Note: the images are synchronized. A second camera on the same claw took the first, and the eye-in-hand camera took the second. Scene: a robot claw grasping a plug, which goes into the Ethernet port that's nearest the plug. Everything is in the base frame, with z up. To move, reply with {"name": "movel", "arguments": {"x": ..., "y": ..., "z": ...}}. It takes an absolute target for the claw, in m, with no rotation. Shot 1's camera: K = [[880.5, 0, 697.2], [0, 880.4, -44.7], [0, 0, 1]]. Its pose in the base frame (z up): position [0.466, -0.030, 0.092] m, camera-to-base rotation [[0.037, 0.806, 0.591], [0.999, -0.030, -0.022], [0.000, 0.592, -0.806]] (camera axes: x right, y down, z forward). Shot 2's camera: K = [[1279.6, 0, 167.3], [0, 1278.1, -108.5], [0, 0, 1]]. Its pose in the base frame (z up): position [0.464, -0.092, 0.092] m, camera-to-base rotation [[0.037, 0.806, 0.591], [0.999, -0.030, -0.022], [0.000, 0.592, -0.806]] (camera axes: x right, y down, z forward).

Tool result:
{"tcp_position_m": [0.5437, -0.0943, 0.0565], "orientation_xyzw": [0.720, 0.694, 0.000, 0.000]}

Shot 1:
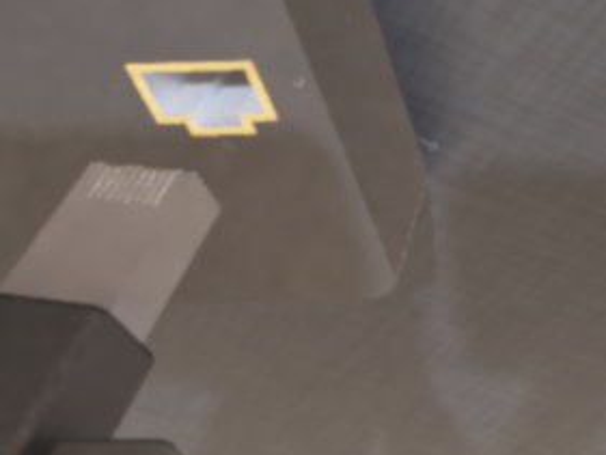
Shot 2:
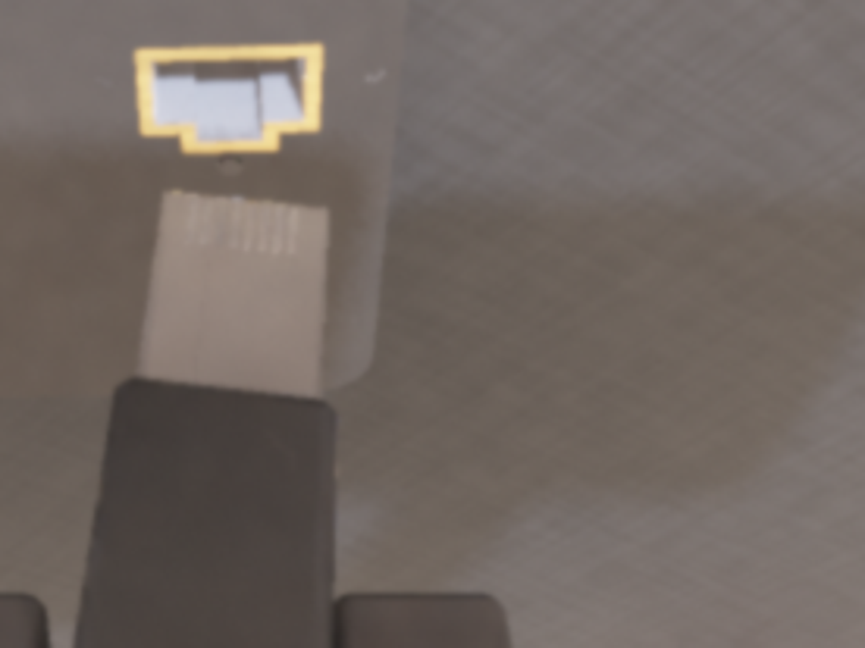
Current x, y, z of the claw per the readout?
[0.5437, -0.0943, 0.0565]

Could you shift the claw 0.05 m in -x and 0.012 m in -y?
{"name": "movel", "arguments": {"x": 0.4937, "y": -0.1063, "z": 0.0565}}

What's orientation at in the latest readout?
[0.720, 0.694, 0.000, 0.000]

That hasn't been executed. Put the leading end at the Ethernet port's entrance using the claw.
{"name": "movel", "arguments": {"x": 0.5428, "y": -0.0949, "z": 0.0440}}
